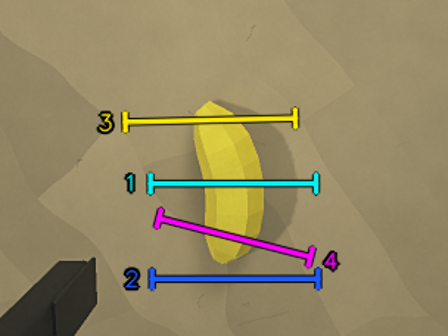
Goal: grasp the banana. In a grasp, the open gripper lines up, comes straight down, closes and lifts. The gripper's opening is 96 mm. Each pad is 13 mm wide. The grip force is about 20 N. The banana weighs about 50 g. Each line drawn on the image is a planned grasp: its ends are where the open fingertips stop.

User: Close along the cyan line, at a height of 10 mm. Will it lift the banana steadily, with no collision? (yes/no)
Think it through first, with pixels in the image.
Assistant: Open fingertips: (150, 183) and (316, 183)
Way in: clear.
The fingers overlap it by 19 mm from their tips.
Width at the pads: 34 mm
Once gripped, the pads press on it about 5° from head-on.
Weight: about 50 g
Center of mass: (229, 185), 3 mm horizontally from the middle of where it's gripped
The pads can hold that.
Answer: yes
